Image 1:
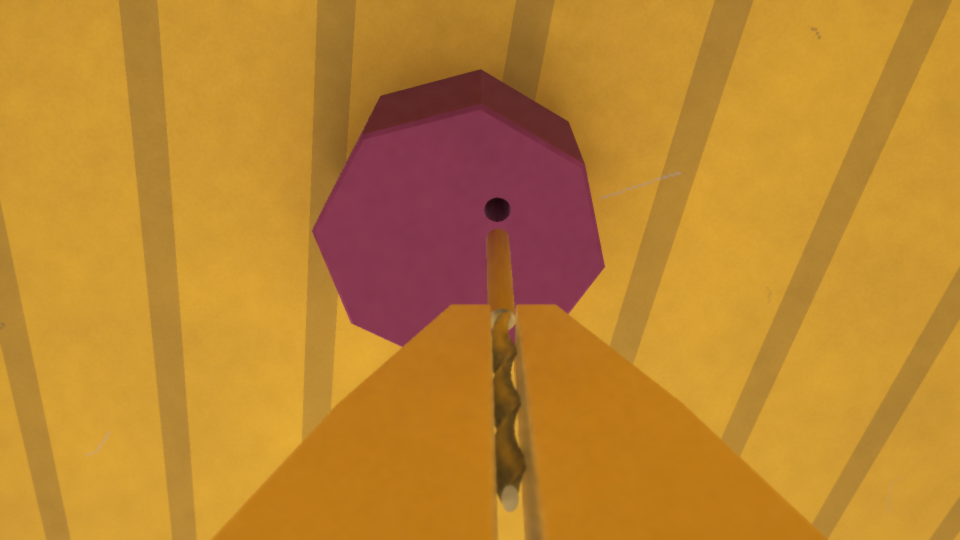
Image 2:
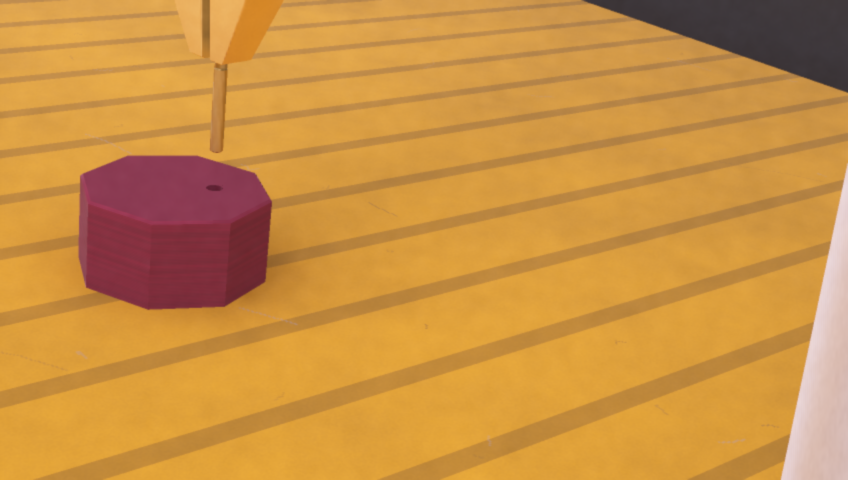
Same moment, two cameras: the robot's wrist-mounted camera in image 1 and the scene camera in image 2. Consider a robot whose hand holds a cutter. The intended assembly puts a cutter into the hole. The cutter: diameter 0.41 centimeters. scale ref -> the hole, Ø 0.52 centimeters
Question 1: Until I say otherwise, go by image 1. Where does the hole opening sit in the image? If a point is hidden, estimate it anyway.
(497, 209)
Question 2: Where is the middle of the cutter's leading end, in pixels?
(497, 237)
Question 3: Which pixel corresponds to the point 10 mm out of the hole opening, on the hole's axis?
(498, 232)
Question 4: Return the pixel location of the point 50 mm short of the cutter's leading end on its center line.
(506, 431)
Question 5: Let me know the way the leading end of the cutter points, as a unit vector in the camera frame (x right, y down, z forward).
[0.00, -0.50, 0.87]
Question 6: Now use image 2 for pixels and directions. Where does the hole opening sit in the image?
(214, 188)
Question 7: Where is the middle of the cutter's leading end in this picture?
(216, 150)
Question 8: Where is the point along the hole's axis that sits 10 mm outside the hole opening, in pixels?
(216, 158)
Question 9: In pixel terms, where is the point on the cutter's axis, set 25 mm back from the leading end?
(220, 73)
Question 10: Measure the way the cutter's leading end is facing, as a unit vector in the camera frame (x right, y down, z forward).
[-0.11, 0.91, 0.40]
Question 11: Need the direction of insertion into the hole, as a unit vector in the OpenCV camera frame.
[-0.12, 0.91, 0.39]
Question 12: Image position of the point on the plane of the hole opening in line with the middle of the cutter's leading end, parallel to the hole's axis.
(213, 187)
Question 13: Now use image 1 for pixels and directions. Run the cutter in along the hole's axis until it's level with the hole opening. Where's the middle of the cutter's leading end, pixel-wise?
(496, 209)
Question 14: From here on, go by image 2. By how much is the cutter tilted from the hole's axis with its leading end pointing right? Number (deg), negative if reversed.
+1
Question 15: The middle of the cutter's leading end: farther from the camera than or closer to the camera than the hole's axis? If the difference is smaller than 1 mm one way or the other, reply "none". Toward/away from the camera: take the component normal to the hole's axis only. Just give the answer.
none
